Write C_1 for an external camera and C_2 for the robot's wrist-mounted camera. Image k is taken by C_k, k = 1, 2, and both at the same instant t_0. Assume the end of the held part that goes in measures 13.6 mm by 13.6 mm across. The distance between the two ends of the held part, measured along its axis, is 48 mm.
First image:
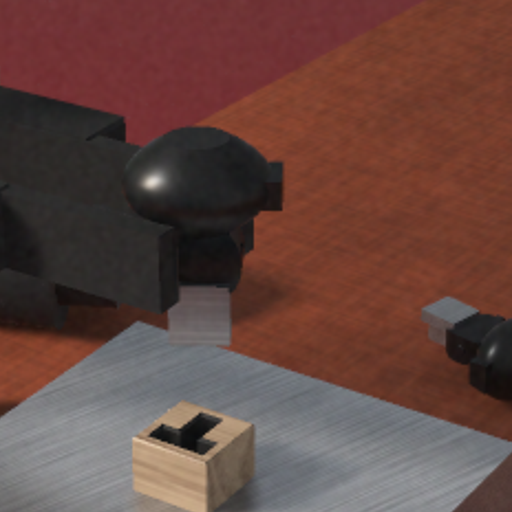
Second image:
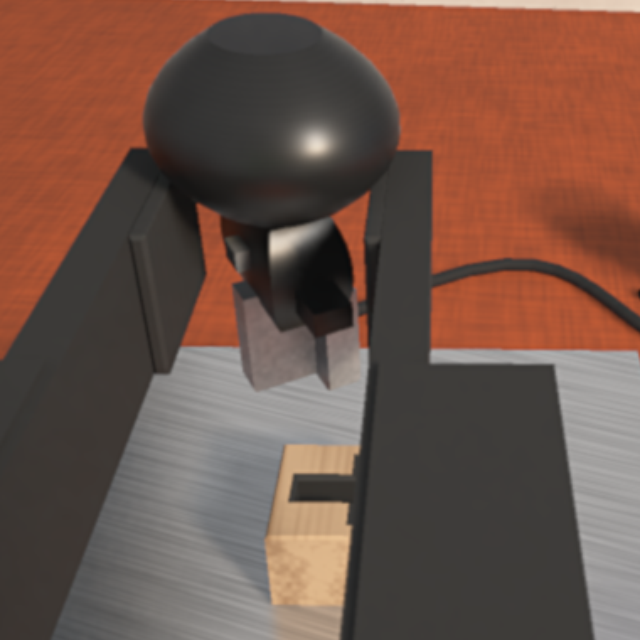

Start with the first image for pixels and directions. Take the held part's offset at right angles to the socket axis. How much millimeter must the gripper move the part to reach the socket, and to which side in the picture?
2.2 mm to the left
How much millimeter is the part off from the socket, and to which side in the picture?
2.2 mm to the right
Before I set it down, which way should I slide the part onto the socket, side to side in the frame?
Left
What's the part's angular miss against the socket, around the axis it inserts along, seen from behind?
29 degrees counterclockwise
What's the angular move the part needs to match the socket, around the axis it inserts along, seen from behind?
29 degrees clockwise
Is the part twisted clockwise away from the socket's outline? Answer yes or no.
No
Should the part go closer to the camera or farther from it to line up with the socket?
Closer
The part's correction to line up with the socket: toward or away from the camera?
Toward
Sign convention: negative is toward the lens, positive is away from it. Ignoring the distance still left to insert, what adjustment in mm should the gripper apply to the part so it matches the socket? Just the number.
-4.8
